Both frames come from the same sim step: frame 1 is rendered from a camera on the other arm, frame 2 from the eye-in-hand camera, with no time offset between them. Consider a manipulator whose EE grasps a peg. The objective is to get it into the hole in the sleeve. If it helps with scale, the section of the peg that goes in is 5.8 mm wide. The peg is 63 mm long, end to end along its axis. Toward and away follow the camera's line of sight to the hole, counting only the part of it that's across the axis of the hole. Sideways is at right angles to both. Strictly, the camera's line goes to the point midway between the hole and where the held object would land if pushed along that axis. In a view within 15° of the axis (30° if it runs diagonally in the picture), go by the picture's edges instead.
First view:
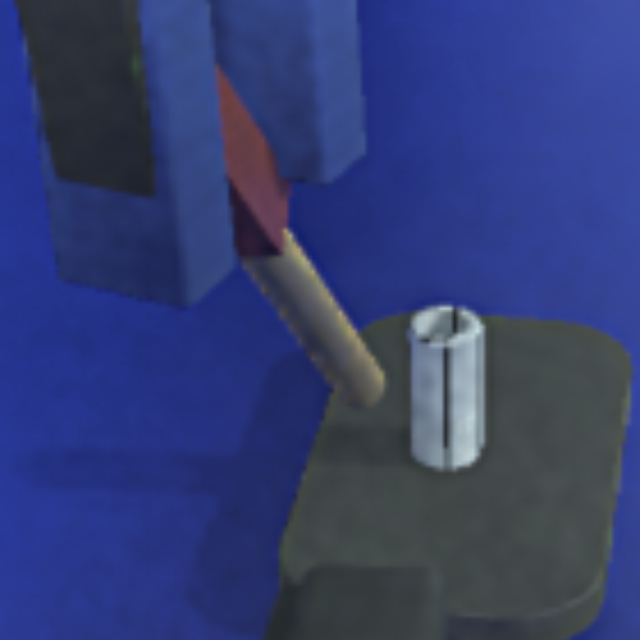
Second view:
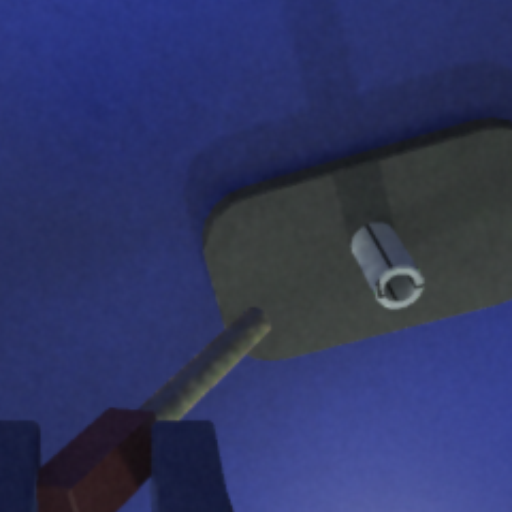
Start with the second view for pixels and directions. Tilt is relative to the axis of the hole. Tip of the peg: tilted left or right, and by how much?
Right by 31°
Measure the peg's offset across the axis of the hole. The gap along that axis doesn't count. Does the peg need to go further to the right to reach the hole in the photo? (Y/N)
Y
